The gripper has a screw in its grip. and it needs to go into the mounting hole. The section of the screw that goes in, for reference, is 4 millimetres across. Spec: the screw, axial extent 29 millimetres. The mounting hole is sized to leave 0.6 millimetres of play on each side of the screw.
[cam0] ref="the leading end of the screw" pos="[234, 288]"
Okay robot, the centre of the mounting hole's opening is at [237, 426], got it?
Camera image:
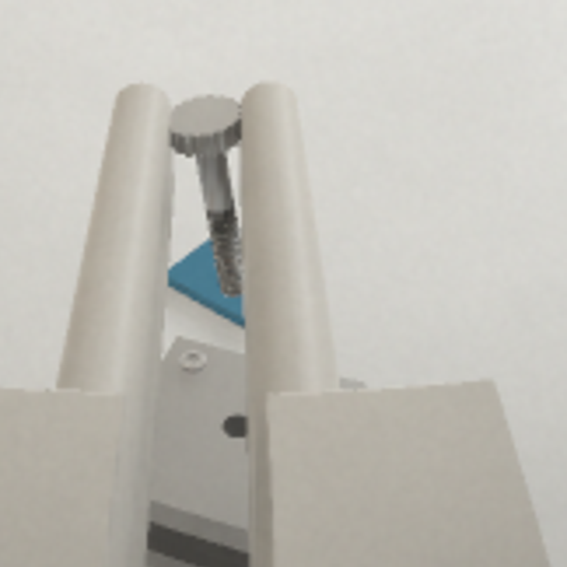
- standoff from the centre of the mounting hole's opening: 36.0 mm
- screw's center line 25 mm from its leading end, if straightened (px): [234, 140]
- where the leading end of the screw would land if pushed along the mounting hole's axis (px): [232, 440]
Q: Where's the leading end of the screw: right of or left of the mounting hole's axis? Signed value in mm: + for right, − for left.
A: -0.8
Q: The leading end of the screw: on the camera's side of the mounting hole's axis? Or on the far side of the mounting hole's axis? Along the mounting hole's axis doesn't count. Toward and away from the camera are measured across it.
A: camera's side
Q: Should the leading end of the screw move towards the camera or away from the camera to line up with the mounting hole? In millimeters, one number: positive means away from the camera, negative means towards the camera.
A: 3.0
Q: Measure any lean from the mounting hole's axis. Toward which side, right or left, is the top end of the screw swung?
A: left
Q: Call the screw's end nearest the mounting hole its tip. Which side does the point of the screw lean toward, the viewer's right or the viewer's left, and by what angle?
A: The viewer's right, 8°
